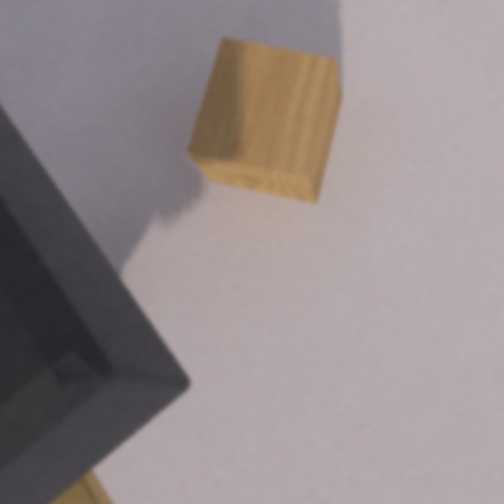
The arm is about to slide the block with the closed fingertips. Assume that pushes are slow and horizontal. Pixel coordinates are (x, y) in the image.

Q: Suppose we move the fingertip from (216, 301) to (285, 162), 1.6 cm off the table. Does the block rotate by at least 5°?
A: Yes

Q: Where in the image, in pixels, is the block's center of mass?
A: (270, 122)
